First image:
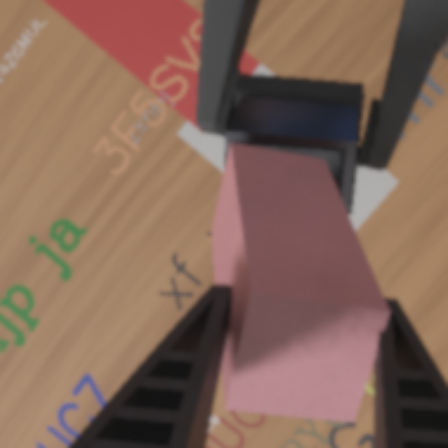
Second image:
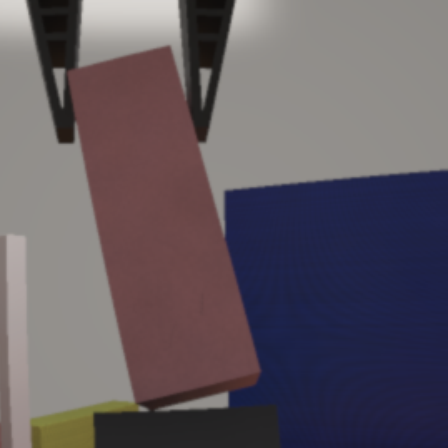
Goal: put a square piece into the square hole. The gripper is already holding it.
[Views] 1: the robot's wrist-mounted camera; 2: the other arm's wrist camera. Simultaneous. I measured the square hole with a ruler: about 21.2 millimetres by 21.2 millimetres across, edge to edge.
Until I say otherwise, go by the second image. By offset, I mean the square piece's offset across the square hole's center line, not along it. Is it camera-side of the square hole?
Yes.
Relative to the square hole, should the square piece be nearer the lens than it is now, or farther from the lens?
Farther
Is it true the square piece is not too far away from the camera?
Yes
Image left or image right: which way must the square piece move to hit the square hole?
Image left
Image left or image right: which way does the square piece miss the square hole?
Image right
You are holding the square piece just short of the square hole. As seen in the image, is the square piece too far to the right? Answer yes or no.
Yes
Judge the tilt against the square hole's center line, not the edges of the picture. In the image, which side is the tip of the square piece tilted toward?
Right
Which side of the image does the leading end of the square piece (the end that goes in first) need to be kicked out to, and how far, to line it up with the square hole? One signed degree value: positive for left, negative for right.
10°
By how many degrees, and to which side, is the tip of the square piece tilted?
10° to the right
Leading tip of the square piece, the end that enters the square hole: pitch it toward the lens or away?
Toward the lens
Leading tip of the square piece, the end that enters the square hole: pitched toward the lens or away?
Away
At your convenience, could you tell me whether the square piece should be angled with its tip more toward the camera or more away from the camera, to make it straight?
Toward
